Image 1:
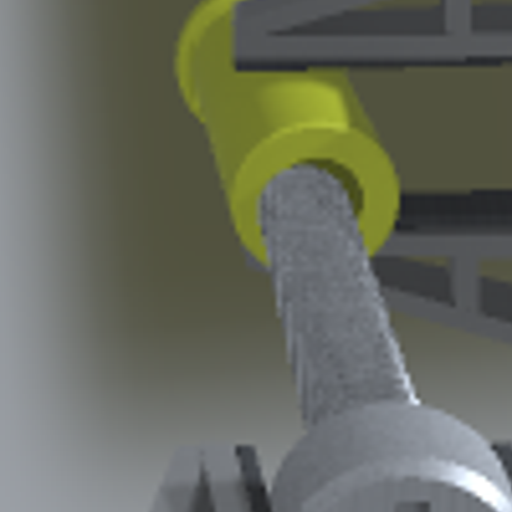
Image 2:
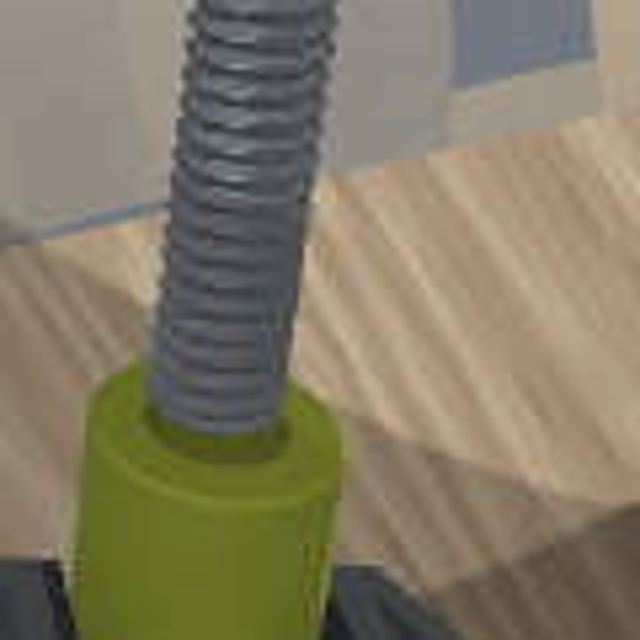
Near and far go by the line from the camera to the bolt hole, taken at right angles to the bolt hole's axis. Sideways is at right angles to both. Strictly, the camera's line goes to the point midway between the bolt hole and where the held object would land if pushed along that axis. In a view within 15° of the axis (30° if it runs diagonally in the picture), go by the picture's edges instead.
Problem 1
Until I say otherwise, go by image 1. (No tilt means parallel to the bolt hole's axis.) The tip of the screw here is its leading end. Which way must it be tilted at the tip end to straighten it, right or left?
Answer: left
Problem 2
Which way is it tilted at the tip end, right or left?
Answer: right
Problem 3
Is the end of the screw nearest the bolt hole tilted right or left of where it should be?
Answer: right
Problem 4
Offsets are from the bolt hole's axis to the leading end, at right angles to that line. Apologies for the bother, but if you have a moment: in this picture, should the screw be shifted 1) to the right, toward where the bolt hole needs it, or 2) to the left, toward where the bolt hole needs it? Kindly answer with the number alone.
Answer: 1
